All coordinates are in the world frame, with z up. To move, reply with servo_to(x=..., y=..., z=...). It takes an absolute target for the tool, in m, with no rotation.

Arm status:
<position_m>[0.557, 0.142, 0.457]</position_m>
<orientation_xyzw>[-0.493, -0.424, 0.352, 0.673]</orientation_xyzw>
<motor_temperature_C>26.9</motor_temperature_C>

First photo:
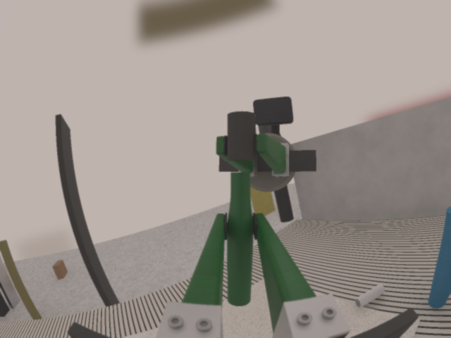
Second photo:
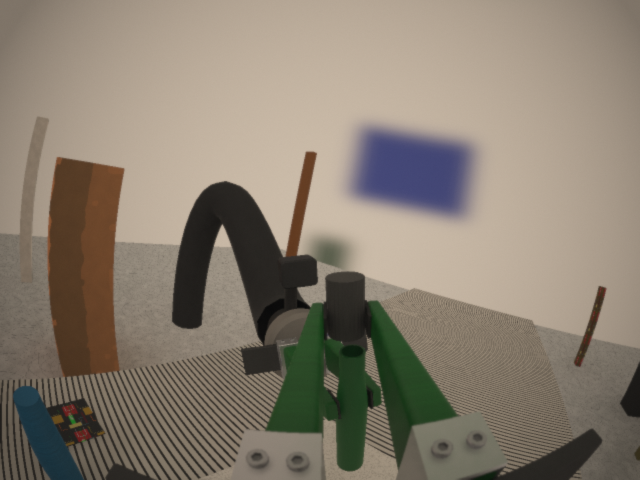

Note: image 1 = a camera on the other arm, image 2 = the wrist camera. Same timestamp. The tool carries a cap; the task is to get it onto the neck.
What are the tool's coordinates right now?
[0.557, 0.142, 0.457]
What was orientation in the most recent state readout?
[-0.493, -0.424, 0.352, 0.673]
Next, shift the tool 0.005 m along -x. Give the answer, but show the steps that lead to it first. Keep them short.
Now at [0.557, 0.142, 0.457]
Move by [-0.005, 0.000, 0.000]
x: 0.557 - 0.005 = 0.552
y: 0.142 + 0.000 = 0.142
z: 0.457 + 0.000 = 0.457
So: servo_to(x=0.552, y=0.142, z=0.457)
